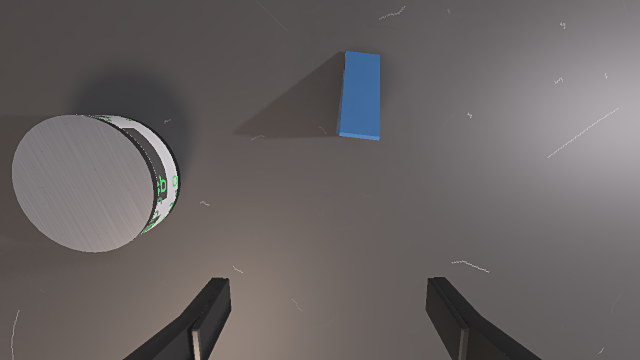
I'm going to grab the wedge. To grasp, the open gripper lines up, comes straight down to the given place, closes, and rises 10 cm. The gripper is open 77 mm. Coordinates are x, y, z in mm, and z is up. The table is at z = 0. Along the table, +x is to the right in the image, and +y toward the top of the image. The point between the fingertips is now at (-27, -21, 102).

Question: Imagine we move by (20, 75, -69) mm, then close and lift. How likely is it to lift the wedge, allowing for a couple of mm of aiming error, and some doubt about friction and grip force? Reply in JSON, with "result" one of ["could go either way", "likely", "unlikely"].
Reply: {"result": "could go either way"}
